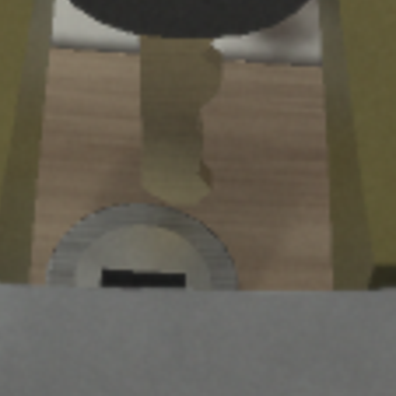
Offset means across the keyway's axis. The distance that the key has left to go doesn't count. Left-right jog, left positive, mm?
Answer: 2 mm

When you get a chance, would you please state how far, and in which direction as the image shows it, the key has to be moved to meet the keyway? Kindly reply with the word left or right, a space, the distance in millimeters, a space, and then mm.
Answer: left 2 mm

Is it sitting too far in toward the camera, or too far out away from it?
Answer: Too far out away from it

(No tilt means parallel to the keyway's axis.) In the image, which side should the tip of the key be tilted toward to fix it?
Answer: Left

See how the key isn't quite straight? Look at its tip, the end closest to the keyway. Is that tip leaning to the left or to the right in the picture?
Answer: Right

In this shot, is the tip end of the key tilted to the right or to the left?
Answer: It's tilted to the right.
